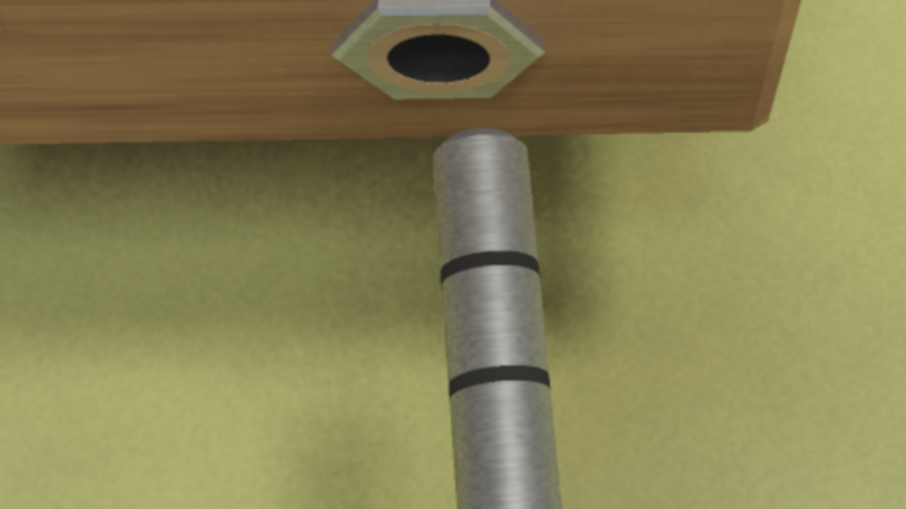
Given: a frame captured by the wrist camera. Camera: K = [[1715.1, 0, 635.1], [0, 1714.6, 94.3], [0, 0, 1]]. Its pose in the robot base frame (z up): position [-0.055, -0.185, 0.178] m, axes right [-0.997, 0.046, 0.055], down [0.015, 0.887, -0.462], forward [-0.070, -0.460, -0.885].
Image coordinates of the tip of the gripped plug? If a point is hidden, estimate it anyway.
(478, 141)
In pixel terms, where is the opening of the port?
(438, 58)
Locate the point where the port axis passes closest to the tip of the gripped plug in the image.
(438, 145)
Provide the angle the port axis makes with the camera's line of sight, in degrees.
61.2°
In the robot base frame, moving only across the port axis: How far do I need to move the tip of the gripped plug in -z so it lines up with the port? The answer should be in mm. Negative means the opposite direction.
+0.5
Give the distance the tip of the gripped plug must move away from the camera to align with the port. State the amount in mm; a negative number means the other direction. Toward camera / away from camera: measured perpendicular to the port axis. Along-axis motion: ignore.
+0.6
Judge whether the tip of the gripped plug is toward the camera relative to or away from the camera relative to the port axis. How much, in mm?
Toward, 0.6 mm
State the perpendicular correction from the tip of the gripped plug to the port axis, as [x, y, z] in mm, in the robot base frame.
[2.7, 0.0, -0.5]
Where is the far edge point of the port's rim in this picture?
(439, 82)
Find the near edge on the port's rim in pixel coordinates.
(438, 33)
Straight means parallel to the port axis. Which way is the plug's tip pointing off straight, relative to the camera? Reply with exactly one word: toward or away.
toward
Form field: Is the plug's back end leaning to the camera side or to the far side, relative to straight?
The back end leans 1.7° to the far side.
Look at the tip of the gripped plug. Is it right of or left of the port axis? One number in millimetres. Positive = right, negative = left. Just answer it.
+2.7
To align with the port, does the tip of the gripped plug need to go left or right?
Left
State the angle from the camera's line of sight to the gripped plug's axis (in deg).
65.8°
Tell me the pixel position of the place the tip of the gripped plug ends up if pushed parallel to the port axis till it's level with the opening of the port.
(478, 54)
